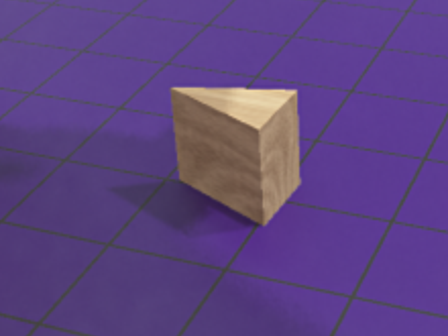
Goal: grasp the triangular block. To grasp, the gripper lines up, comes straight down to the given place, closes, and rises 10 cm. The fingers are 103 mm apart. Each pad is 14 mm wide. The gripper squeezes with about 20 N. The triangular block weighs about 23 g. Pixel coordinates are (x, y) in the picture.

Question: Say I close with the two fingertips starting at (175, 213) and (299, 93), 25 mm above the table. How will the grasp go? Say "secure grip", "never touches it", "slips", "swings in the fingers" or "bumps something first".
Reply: secure grip
